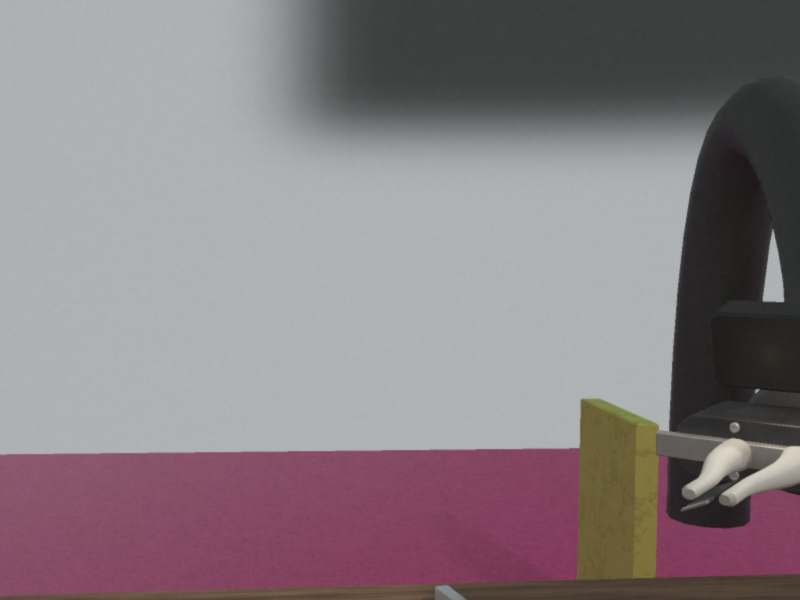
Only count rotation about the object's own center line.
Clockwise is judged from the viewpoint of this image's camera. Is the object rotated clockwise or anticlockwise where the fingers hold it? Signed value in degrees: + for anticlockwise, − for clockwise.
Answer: +25
